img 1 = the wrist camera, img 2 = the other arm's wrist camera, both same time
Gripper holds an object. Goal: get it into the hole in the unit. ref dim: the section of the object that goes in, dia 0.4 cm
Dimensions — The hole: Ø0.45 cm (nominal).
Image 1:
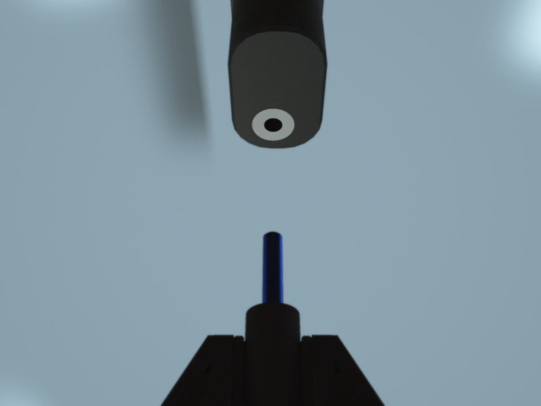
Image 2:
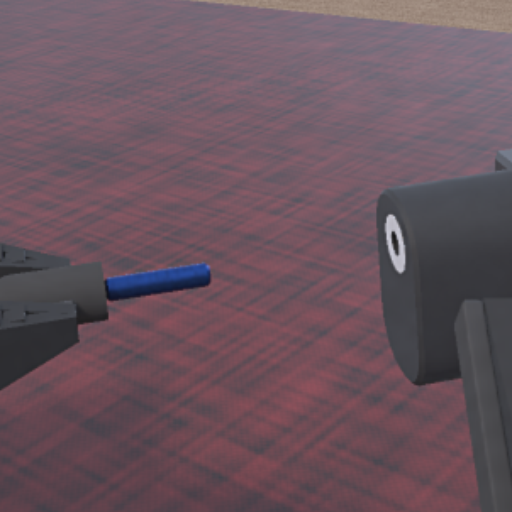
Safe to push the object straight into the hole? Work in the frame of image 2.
Yes. It's lined up and straight, so slide it straight in.

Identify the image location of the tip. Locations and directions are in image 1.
(272, 235)

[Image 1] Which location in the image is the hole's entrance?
(273, 124)

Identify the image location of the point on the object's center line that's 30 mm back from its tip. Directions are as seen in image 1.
(272, 380)

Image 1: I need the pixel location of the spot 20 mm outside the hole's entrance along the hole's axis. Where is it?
(273, 186)

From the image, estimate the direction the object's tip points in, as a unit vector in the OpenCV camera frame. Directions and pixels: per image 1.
[0.00, -0.77, 0.64]

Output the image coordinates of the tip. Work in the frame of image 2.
(209, 273)

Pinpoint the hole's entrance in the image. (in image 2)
(395, 243)

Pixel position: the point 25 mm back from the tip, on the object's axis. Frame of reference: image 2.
(63, 296)

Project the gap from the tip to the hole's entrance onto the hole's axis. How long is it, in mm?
33.1 mm

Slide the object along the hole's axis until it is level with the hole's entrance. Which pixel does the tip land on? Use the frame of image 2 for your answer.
(395, 243)

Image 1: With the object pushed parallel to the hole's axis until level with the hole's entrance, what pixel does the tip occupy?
(272, 125)
